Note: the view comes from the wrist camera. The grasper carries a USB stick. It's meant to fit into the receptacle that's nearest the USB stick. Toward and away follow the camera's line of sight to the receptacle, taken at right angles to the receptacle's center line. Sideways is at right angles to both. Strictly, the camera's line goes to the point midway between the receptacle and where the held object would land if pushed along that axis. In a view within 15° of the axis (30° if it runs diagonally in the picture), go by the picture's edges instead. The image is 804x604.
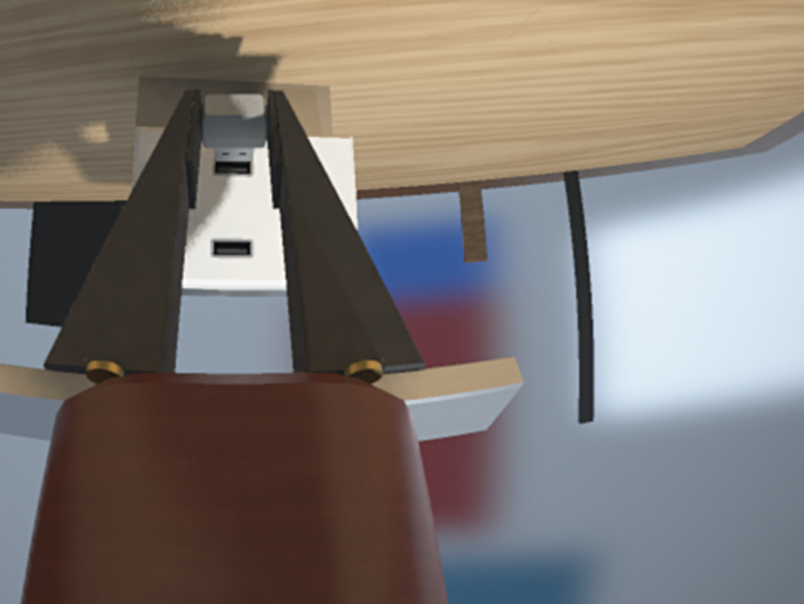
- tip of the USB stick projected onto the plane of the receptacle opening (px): [230, 163]
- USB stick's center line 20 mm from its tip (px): [234, 125]
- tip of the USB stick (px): [234, 154]
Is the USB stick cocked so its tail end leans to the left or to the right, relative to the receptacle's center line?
left
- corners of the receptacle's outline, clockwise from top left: [214, 159], [251, 160], [251, 174], [214, 173]
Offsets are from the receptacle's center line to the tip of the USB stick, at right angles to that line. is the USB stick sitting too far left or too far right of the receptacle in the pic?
too far left
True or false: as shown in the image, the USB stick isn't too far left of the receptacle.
False
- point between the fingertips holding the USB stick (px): [234, 111]
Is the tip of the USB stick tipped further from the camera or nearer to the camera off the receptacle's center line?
nearer
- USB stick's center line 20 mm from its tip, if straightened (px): [242, 135]
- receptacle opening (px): [232, 166]
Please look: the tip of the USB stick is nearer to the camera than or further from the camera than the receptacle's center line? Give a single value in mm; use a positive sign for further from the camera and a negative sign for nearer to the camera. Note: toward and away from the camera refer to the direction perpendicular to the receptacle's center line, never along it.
0.7
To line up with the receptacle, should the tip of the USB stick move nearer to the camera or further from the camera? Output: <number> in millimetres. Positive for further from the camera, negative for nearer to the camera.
-0.7
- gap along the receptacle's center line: 11.3 mm
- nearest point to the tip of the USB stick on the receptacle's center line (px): [236, 157]
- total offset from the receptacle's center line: 1.3 mm
